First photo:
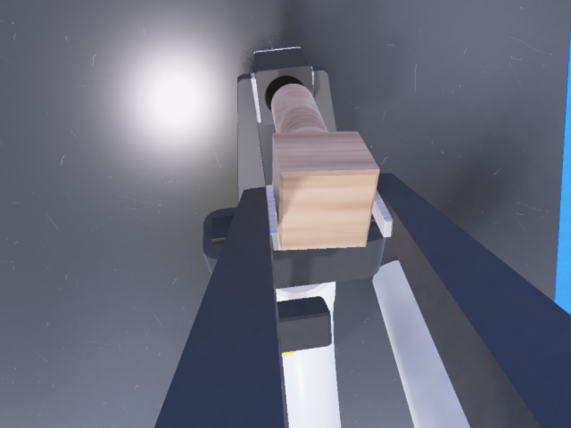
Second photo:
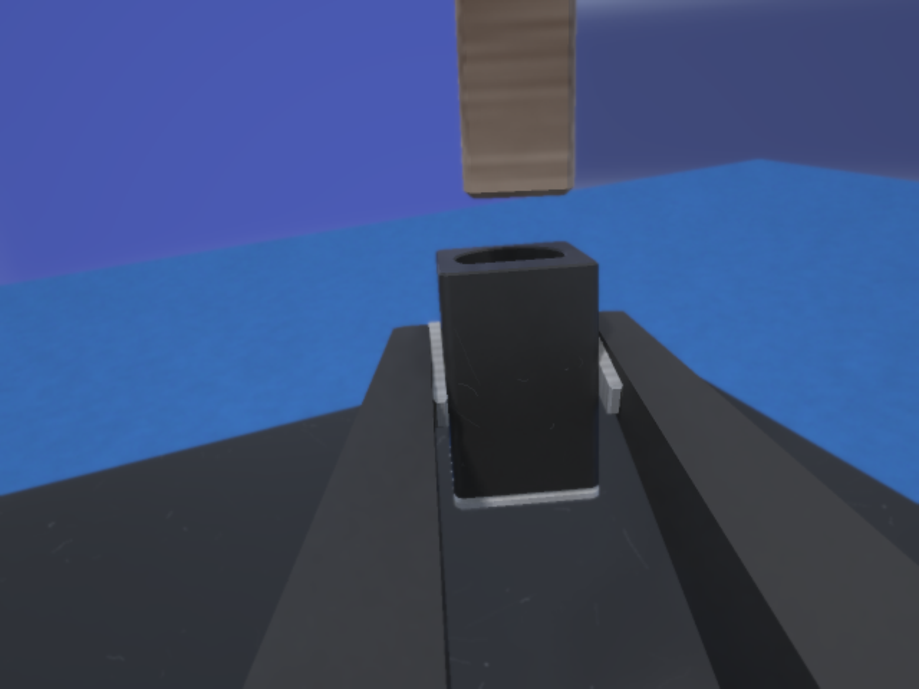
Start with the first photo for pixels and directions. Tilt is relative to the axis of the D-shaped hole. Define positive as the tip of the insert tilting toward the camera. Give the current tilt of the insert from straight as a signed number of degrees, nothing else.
3

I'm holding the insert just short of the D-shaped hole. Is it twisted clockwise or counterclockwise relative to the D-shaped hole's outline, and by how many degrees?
Clockwise, 6 degrees.

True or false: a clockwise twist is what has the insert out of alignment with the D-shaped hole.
True

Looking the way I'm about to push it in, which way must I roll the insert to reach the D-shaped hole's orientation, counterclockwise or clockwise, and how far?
Counterclockwise, 6°.

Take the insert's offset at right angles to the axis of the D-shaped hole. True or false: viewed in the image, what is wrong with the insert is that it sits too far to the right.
True

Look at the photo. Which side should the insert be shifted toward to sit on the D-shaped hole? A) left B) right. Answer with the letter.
A
